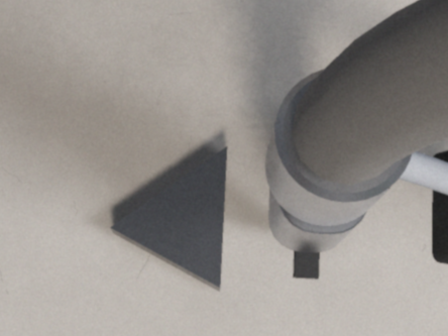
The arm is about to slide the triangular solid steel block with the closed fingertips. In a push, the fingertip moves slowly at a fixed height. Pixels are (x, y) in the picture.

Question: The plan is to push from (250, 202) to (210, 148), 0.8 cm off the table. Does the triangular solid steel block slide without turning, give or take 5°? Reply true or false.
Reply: false
